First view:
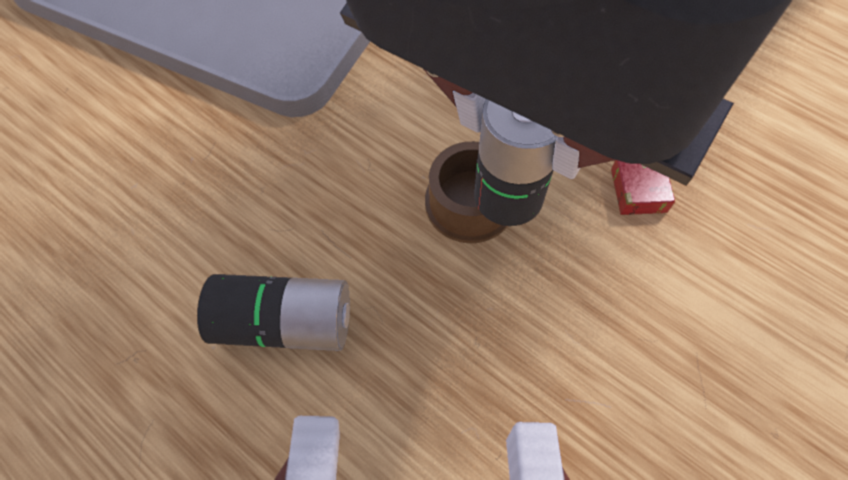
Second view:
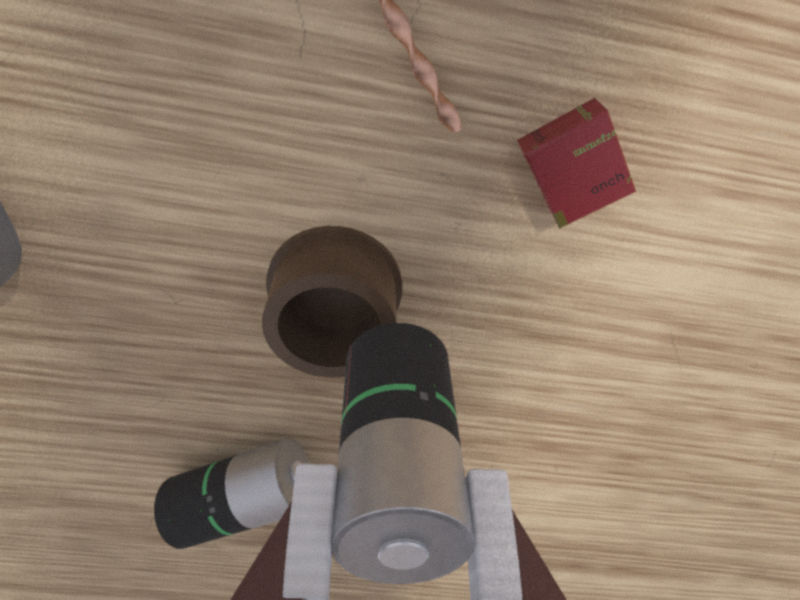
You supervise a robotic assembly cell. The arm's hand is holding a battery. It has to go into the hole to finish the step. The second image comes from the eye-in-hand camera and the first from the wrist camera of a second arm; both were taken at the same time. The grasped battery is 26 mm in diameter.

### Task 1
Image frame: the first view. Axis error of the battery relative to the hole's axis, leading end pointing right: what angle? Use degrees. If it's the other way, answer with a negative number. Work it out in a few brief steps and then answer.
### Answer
Leading end at (509, 196)
30 mm back along its center line: (518, 150)
If it were straight, that would be at (518, 150)
The difference has a component of 0.0 px left
At about 3.06 px/mm, that's 0.0 / 3.06 = 0.0 mm
Its back end leans asin(0.0 / 30) = 0° that way
Answer: 0
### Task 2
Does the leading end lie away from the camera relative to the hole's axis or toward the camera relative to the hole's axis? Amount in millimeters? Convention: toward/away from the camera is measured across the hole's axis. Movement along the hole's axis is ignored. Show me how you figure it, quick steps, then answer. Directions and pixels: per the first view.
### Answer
The first view: leading end at (509, 196), hole at (472, 177)
The second view: leading end at (397, 361), hole at (329, 329)
Let g be the gap along the axis, d the offset away from the first view's camera, and s the offset to the right in the first view
s ≈ 14.9 mm
In the first view it looks -5.8 mm out along the axis: 0.53 g + 0.85 d - 0.05 s = -5.8
In the second view it looks 6.0 mm out along the axis: 0.64 g - 0.68 d - 0.36 s = 6.0
Solving: g = 6.9 mm, d = -10.2 mm
Answer: Toward, 10.2 mm
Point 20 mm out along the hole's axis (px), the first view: (475, 148)
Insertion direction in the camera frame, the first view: [0.03, 0.44, 0.90]
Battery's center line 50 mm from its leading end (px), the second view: (403, 550)
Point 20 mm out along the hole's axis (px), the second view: (322, 385)
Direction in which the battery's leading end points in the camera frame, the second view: [-0.02, -0.60, 0.80]
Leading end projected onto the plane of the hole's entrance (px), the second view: (397, 343)
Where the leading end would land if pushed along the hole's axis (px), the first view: (507, 205)
